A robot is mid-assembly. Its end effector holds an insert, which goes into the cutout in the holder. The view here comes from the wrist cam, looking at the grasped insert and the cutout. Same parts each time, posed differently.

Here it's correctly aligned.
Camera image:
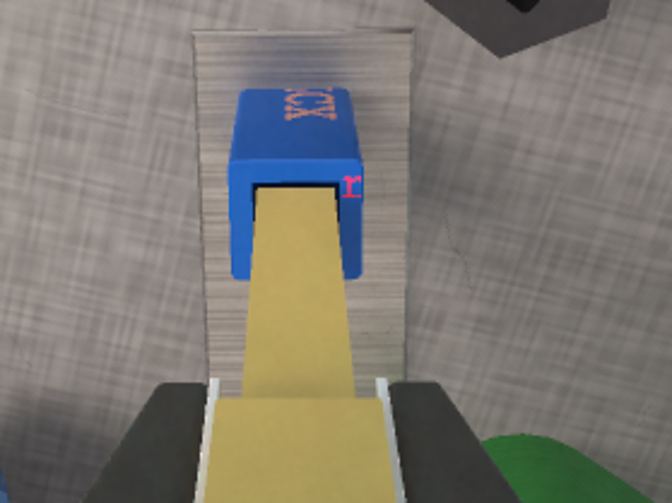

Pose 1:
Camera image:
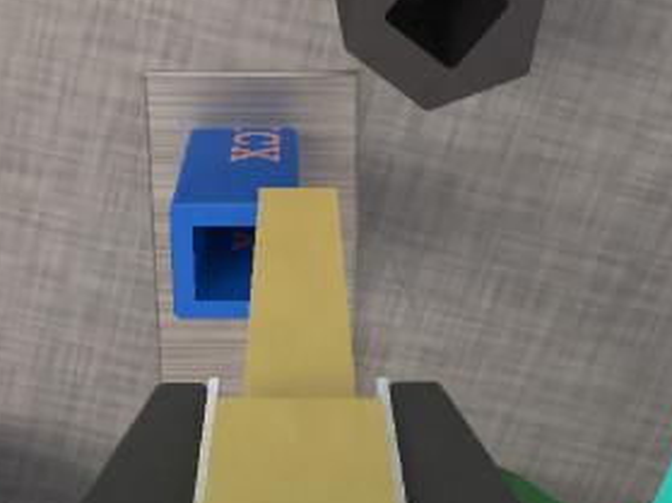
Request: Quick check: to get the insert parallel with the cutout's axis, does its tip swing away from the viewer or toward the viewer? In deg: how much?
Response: 0 degrees

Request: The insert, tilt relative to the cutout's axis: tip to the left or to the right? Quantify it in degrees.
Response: 0 degrees

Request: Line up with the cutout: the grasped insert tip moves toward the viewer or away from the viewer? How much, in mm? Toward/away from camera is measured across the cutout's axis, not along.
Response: 9.4 mm away

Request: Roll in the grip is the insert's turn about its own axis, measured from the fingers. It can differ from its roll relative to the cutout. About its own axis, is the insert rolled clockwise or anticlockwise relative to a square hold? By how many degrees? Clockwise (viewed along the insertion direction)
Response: 0 degrees

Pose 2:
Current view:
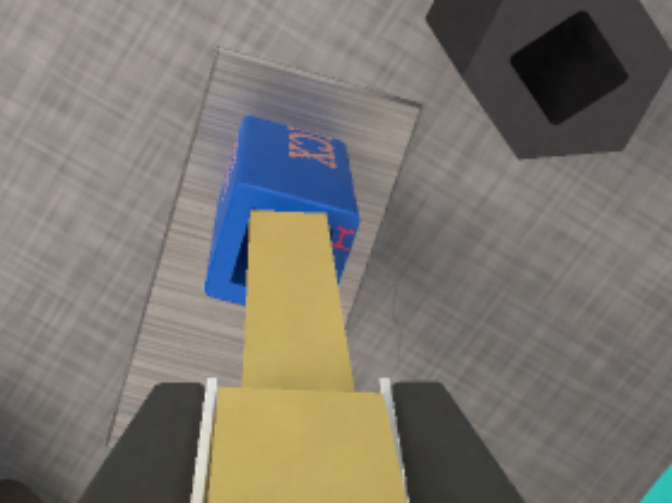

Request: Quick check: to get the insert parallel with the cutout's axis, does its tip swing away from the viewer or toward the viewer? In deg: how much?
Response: 3 degrees toward

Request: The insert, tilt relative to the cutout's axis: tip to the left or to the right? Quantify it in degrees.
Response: 1 degree left

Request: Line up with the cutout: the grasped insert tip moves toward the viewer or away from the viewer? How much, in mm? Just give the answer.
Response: 3.1 mm away

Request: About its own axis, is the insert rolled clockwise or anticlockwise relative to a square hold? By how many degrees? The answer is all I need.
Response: 4 degrees clockwise

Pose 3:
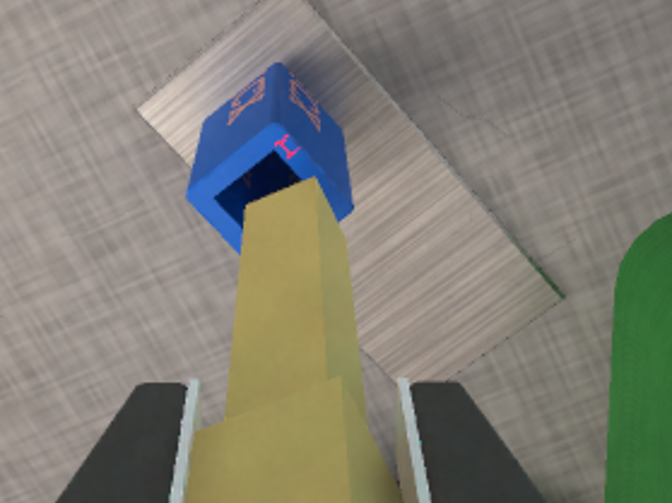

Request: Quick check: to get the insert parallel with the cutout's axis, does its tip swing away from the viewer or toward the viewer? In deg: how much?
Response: 0 degrees

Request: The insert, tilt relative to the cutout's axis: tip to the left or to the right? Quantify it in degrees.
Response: 0 degrees

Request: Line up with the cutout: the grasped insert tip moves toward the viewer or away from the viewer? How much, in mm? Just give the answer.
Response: 1.9 mm away

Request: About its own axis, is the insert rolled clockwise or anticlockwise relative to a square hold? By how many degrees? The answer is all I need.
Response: 24 degrees anticlockwise

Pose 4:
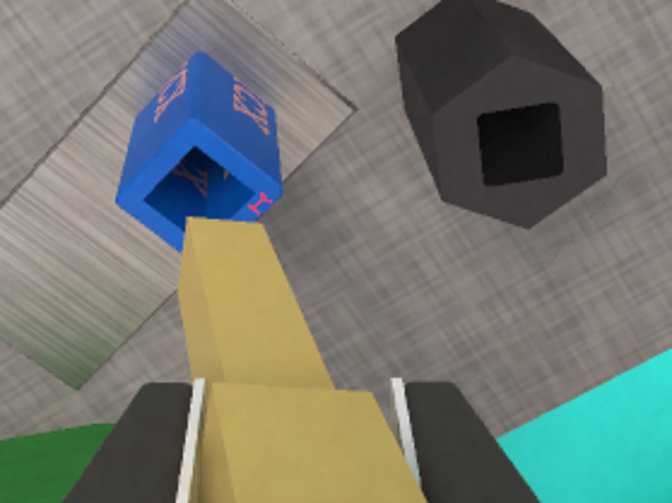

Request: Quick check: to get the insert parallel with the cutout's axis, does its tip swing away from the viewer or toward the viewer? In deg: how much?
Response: 9 degrees toward

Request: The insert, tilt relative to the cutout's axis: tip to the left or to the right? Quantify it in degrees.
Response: 7 degrees left

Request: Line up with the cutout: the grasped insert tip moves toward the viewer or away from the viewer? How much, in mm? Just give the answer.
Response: 3.1 mm toward

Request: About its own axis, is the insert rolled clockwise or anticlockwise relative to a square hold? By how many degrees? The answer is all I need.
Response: 10 degrees clockwise
